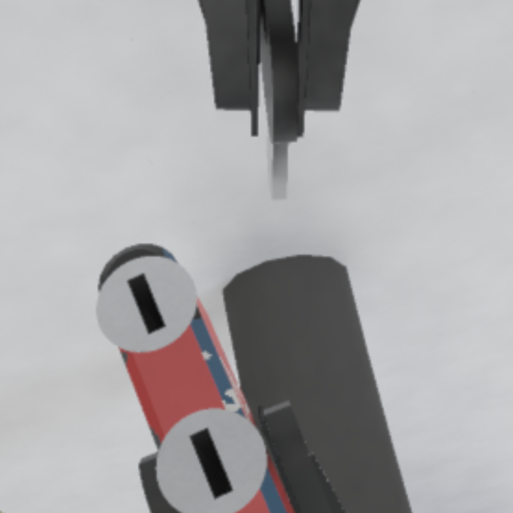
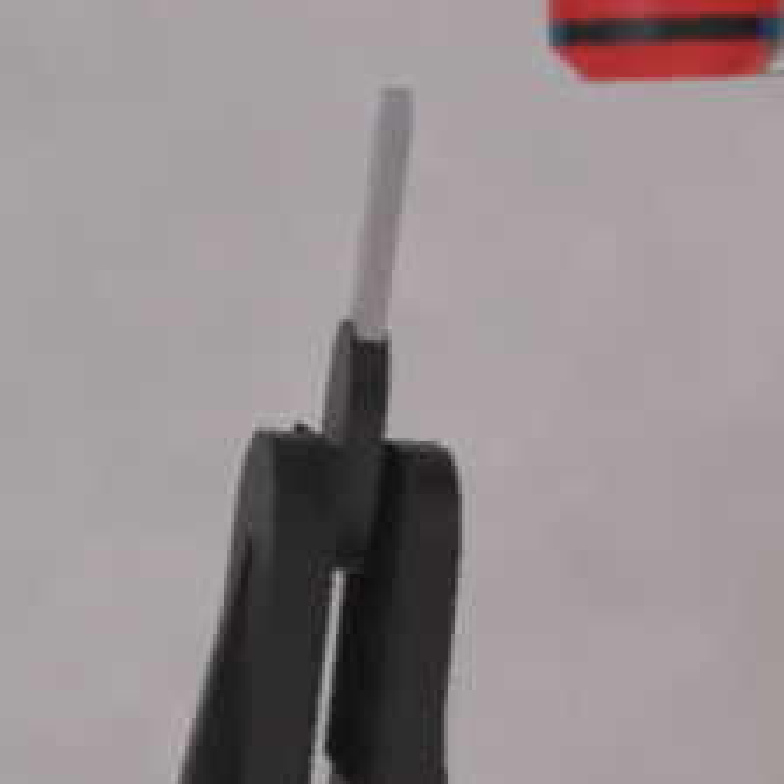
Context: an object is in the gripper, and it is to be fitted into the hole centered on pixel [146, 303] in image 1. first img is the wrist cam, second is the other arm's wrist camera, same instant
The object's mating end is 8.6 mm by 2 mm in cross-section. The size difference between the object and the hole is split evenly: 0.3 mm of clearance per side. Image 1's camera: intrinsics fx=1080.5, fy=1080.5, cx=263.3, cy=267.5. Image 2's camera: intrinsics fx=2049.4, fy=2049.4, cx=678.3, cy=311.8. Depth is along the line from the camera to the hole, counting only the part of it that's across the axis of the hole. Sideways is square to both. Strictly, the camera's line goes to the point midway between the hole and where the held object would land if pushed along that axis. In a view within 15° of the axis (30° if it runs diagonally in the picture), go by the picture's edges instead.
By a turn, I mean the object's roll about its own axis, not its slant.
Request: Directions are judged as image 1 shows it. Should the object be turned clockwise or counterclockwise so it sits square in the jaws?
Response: clockwise
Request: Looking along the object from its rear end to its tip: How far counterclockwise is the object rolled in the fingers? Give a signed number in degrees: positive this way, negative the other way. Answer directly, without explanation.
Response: 6.7
